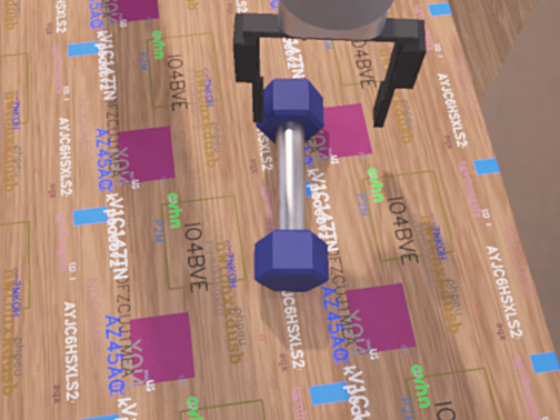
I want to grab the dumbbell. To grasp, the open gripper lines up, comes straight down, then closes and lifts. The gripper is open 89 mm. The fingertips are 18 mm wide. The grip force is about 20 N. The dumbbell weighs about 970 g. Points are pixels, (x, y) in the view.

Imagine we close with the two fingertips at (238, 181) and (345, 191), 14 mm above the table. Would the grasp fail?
No.
